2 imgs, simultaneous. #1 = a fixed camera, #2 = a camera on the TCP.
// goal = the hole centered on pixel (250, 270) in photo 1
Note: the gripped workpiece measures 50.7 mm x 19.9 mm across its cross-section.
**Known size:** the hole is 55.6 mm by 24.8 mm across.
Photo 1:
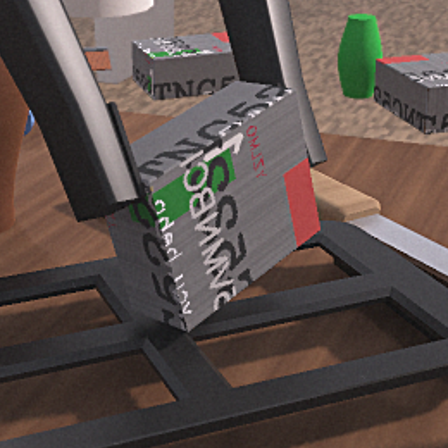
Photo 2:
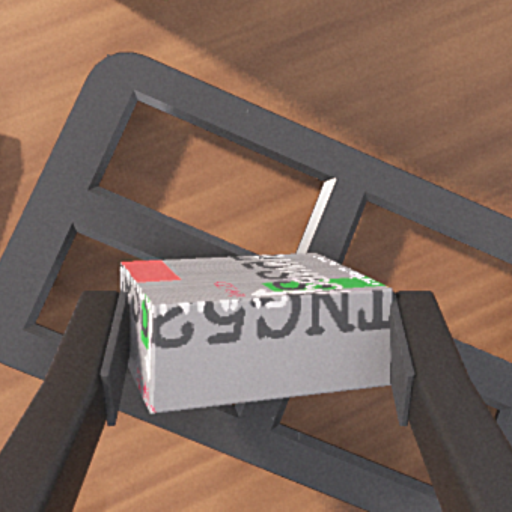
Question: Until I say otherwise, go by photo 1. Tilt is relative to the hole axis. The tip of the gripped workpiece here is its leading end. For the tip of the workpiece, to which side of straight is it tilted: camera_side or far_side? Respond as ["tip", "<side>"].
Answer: ["tip", "far_side"]
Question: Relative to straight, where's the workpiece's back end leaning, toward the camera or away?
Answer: It's leaning toward the camera.
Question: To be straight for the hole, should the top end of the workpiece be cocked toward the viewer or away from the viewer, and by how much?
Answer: Away from the viewer, 6°
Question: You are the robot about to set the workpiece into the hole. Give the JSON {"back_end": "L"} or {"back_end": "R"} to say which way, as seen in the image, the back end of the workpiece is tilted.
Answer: {"back_end": "L"}
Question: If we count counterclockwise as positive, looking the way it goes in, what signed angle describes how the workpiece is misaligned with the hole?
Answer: 23°
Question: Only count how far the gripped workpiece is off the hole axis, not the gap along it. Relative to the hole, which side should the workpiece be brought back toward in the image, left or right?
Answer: Right
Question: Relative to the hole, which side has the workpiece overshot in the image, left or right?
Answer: Left
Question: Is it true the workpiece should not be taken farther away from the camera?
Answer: No
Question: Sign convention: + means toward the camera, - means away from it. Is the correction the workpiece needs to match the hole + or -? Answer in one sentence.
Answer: The correction is -.
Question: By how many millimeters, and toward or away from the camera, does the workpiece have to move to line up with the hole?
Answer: 17 mm away from the camera.
